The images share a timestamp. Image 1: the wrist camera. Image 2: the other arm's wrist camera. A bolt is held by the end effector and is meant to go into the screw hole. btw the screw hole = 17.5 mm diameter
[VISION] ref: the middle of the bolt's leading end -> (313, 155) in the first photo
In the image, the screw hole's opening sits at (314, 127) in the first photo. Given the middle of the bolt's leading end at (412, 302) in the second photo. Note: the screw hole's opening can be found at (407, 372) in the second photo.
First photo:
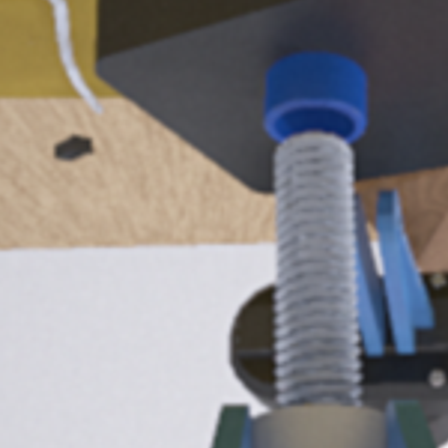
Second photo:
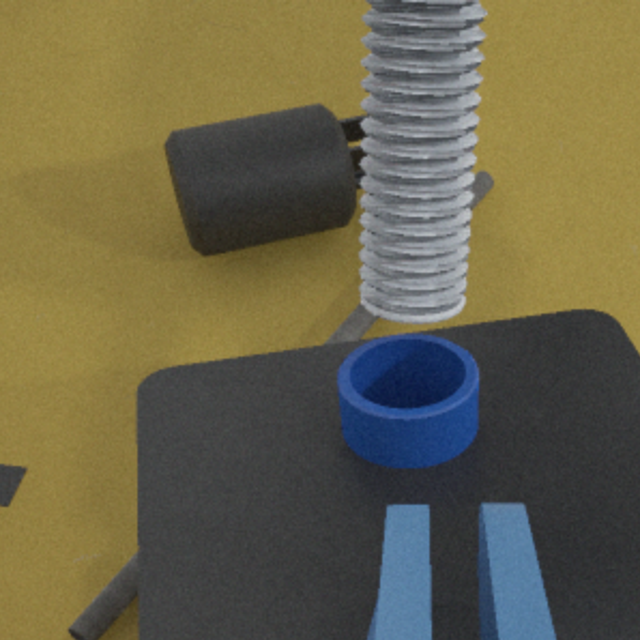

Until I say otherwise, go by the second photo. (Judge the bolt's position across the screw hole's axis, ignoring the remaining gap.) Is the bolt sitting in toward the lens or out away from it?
out
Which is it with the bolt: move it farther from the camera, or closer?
Move it closer to the camera, 5.3 mm.
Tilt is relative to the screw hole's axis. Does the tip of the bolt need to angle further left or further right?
Further right
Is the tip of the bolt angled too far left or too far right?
Too far left
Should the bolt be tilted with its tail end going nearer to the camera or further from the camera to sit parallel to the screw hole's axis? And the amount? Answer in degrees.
9° nearer
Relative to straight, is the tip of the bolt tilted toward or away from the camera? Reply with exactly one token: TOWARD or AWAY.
TOWARD
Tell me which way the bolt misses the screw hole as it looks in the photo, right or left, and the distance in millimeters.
Right, 1.1 millimeters
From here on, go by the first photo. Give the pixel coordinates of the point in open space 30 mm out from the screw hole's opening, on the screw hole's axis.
(312, 267)
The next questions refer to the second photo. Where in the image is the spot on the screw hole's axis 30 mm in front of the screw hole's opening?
(399, 182)
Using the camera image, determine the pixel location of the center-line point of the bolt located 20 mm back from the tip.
(418, 164)
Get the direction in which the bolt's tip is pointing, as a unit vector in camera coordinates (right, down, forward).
[-0.05, 0.81, 0.58]
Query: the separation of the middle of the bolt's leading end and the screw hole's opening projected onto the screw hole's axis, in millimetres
8.7
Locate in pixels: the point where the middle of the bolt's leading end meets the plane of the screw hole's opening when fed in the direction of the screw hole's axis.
(414, 351)
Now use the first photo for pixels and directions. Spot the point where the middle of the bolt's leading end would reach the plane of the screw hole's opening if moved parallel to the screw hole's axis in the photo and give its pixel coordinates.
(314, 114)
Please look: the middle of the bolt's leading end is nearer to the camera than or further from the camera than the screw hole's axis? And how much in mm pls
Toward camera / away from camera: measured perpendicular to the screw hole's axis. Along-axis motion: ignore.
5.4 mm nearer
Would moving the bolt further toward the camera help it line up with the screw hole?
No
